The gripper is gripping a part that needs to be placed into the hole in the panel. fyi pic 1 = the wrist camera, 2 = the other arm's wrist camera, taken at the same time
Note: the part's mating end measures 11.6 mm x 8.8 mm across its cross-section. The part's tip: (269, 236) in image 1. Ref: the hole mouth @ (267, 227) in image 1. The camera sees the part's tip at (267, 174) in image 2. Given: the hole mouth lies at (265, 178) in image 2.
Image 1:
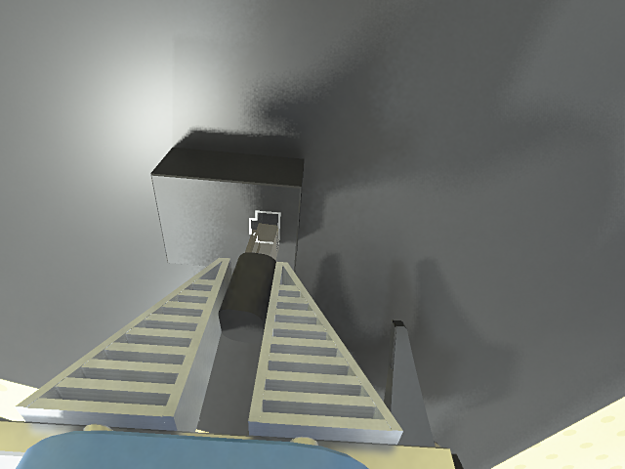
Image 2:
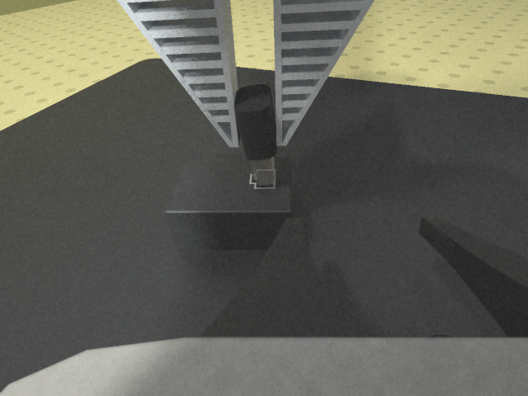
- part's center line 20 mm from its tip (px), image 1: (255, 281)
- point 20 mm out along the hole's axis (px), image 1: (259, 265)
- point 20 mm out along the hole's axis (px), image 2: (263, 136)
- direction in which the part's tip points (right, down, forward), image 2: [0.15, 0.65, 0.74]
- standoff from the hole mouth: 3 mm
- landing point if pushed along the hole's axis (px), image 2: (267, 180)
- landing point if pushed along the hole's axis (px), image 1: (270, 231)
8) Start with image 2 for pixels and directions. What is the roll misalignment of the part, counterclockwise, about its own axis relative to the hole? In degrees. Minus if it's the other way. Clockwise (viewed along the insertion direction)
1
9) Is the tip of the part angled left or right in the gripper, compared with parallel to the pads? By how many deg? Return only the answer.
5 degrees right
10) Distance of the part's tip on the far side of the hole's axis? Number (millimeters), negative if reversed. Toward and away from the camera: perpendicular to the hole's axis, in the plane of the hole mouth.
-1
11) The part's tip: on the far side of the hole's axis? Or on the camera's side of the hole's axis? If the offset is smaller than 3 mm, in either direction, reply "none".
none
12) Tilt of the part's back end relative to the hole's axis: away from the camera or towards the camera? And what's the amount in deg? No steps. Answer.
8 degrees towards
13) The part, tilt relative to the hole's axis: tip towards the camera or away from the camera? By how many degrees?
8 degrees away
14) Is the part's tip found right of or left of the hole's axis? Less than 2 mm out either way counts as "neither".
neither
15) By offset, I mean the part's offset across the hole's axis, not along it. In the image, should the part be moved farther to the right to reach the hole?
No
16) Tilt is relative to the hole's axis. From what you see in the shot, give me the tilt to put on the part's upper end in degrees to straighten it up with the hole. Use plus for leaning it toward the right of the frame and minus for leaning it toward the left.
6°
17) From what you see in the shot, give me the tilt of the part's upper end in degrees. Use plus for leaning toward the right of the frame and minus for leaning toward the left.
-6°
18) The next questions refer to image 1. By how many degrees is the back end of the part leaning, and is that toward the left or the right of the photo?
4°, toward the left.
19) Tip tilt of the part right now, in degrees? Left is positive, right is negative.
-4°
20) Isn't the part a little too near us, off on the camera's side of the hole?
No
